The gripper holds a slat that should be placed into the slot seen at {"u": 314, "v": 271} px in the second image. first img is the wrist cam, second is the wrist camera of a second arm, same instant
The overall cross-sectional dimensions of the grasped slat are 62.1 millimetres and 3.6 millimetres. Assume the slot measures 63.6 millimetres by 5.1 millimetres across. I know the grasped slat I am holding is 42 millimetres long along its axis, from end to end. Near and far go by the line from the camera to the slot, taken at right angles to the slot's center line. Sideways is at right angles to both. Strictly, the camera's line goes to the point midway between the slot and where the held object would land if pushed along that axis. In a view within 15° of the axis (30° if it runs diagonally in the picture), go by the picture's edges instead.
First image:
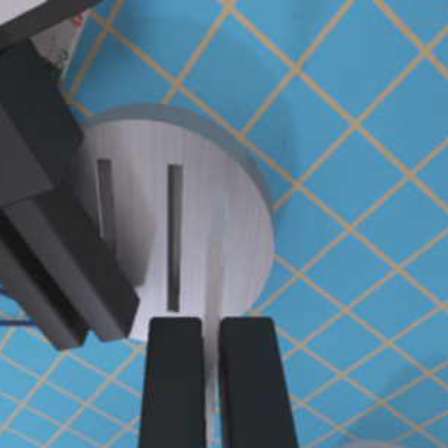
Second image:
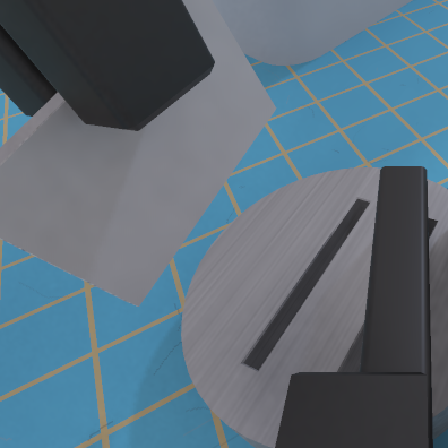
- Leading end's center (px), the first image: [217, 289]
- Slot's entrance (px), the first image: [173, 246]
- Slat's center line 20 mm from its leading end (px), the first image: [214, 316]
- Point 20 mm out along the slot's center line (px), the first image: [164, 275]
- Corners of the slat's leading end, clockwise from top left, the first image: [216, 192], [229, 192], [218, 369], [208, 368]
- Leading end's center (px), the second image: [211, 194]
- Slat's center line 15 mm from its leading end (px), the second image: [176, 159]
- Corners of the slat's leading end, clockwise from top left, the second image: [266, 107], [276, 109], [139, 307], [127, 302]
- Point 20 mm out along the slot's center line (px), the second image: [298, 231]
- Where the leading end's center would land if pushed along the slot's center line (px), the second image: [252, 265]
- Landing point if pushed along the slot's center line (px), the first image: [225, 238]

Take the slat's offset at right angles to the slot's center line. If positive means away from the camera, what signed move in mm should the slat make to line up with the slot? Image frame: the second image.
-12.9 mm

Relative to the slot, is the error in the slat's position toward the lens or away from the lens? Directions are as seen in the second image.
Away from the lens

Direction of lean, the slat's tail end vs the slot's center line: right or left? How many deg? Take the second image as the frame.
Left, 10 degrees

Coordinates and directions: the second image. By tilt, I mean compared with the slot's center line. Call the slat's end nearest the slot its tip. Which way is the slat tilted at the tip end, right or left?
Right

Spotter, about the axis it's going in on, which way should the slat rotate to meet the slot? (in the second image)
Clockwise

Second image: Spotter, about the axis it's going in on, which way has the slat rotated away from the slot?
Counterclockwise

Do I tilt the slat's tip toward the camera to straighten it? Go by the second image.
Yes.

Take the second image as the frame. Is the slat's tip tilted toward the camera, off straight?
No.
